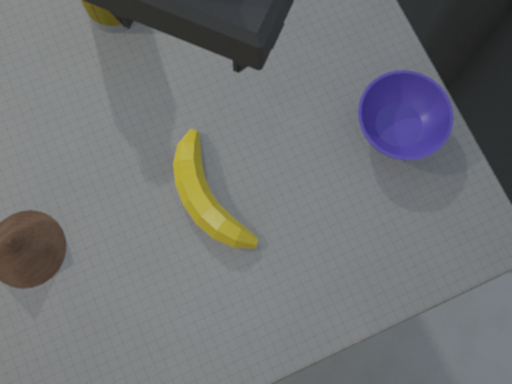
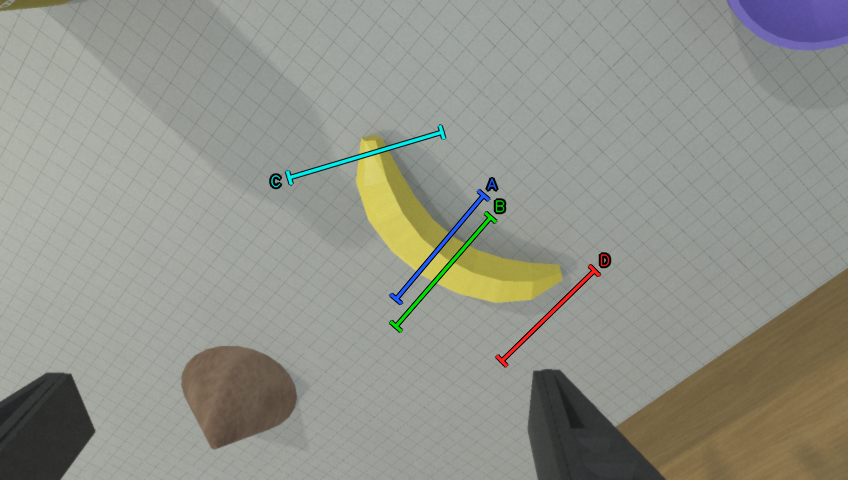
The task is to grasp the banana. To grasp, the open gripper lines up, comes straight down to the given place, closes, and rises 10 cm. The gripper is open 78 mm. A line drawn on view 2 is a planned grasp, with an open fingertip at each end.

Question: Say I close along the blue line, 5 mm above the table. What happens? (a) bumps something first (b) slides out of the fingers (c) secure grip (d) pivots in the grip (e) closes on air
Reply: c
